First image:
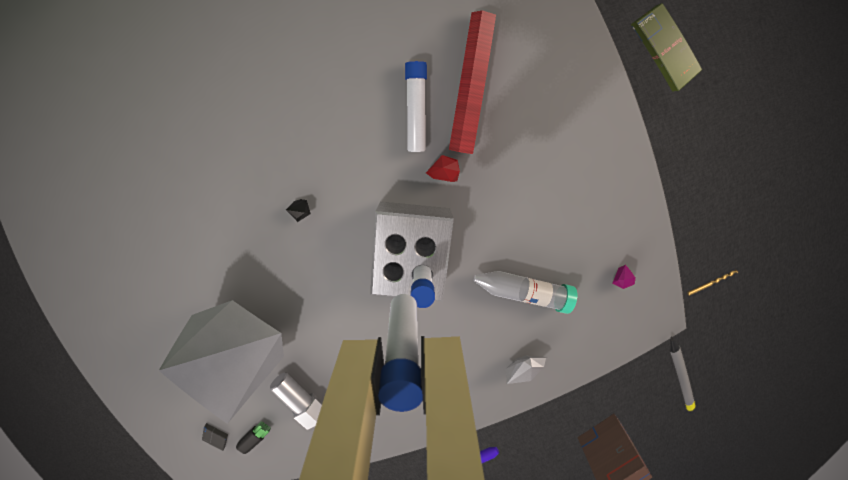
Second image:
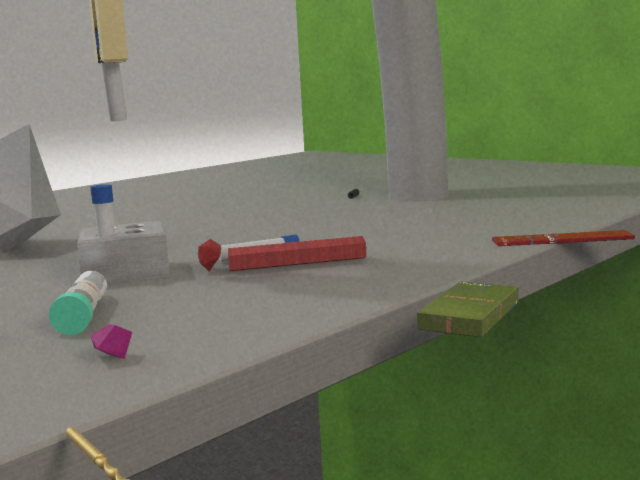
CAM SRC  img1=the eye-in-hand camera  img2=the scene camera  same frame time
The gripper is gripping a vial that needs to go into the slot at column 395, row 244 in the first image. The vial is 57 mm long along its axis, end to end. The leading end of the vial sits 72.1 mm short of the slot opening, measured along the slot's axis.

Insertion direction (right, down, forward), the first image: [-0.01, -0.30, 0.95]
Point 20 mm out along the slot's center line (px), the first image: (393, 255)
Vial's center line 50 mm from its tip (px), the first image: (401, 382)
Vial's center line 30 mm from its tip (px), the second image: (111, 73)
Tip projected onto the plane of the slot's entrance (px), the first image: (408, 250)
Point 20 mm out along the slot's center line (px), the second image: (131, 197)
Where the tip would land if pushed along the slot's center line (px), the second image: (130, 228)
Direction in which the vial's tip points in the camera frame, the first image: [-0.03, -0.34, 0.94]
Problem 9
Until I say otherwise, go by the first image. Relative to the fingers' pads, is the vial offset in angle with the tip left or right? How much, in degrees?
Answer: Left, 1°
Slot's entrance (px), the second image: (134, 226)
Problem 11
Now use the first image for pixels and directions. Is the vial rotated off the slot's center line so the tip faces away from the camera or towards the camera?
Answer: Towards
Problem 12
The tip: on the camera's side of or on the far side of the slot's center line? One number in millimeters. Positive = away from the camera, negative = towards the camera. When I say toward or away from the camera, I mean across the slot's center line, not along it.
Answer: 2
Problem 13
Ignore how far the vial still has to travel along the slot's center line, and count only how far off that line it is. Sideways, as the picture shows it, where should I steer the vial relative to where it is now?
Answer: Further left
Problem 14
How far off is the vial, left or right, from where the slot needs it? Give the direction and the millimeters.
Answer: 8 mm right
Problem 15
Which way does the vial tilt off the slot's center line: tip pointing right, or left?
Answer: Left
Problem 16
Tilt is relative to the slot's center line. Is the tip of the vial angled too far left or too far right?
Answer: Too far left
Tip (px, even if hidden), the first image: (403, 304)
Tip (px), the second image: (118, 120)
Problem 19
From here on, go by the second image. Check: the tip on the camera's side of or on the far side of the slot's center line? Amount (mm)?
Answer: Camera's side, 8 mm
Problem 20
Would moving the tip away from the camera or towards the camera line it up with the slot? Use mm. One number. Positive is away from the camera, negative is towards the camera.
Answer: 8
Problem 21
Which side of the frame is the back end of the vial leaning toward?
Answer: Left
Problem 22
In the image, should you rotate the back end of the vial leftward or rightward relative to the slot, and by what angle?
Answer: Rightward, 3°
